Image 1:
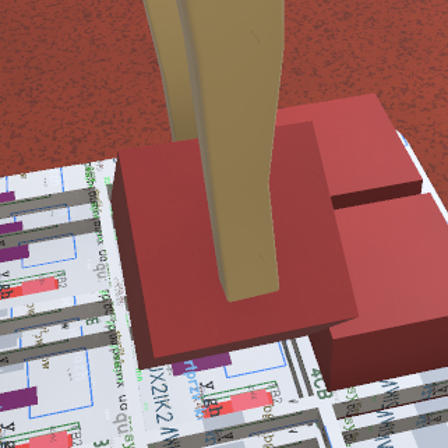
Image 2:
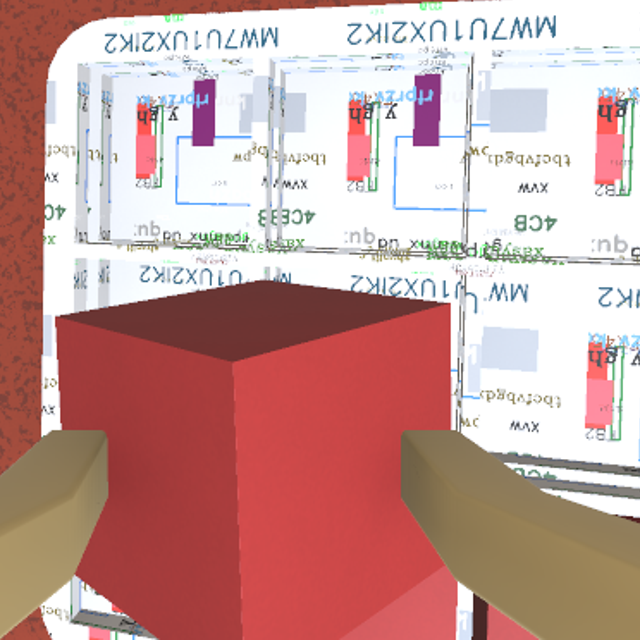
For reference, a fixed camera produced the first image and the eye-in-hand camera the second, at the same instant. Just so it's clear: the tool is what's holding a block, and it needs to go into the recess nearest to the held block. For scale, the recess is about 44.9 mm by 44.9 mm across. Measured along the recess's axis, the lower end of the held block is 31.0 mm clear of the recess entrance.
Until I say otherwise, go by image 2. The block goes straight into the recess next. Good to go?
Not yet. Tilt the block's rear end 33° to the right and 3° toward the top of the picture, pivoting on its leading end. Then guide it straight in.
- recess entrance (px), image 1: [213, 343]
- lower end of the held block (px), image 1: [207, 268]
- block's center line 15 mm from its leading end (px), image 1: [215, 258]
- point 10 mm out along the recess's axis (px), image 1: [212, 320]
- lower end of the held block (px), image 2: [347, 404]
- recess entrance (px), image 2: [358, 369]
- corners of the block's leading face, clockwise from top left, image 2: [262, 279], [450, 303], [453, 559], [269, 482]
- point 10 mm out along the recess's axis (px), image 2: [355, 379]
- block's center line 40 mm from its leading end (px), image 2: [177, 468]
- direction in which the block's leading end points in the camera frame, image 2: [0.75, -0.08, 0.66]
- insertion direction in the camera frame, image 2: [0.26, -0.03, 0.97]
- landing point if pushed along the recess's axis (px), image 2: [360, 368]
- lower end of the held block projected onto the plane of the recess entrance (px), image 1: [212, 342]
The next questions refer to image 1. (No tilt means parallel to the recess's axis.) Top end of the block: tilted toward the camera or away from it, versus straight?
Toward
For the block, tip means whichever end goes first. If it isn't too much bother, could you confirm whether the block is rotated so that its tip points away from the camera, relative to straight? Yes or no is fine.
Yes
